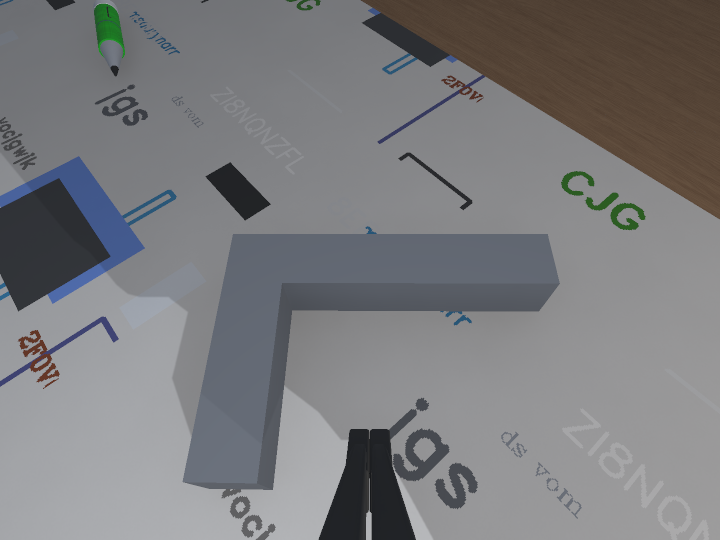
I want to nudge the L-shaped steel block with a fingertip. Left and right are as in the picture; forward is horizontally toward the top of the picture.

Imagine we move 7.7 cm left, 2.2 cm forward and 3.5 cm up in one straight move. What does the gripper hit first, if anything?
The L-shaped steel block
